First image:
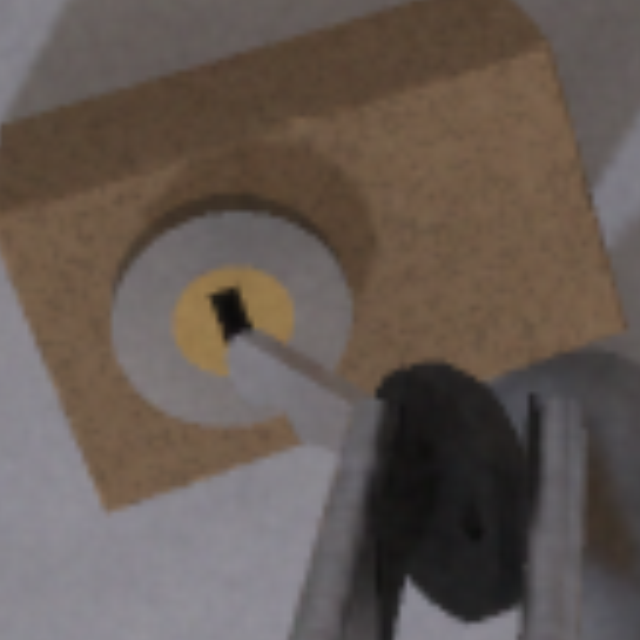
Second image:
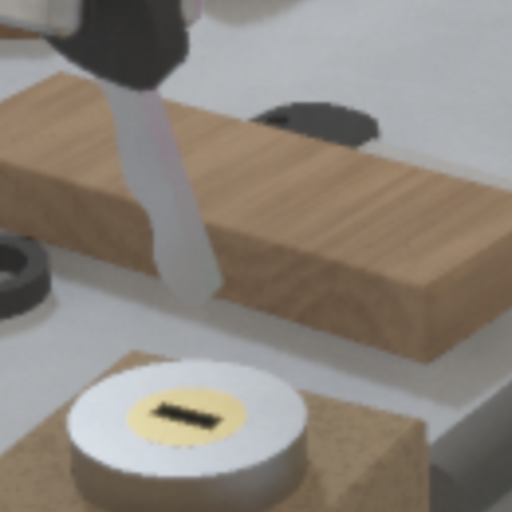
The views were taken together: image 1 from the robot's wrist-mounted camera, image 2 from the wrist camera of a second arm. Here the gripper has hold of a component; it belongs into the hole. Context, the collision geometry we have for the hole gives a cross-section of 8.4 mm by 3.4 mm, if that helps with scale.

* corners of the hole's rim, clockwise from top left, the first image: (208, 294), (237, 284), (259, 347), (231, 357)
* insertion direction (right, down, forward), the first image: [-0.33, -0.29, 0.90]
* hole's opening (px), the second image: (186, 416)
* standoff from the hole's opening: 16 mm
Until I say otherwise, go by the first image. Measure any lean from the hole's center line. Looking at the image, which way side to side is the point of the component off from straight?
Left
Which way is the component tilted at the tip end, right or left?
Left
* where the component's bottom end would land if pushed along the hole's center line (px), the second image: (202, 421)
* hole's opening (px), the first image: (234, 321)
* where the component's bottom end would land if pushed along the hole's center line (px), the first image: (229, 304)
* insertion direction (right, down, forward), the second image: [0.09, 0.89, 0.45]
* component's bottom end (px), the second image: (196, 297)
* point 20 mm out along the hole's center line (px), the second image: (178, 258)
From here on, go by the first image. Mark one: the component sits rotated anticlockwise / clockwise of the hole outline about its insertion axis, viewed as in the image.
clockwise
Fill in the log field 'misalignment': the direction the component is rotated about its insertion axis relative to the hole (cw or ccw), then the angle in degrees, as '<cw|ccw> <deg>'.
cw 14
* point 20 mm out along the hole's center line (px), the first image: (246, 392)
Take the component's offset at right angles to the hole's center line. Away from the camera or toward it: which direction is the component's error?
Toward the camera.
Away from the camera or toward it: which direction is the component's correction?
Away from the camera.
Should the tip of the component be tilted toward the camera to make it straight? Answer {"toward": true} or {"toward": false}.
{"toward": true}
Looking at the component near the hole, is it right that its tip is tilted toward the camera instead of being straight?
No
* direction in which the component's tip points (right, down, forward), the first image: [-0.64, -0.17, 0.75]
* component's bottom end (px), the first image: (238, 358)
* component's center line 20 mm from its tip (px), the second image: (151, 167)
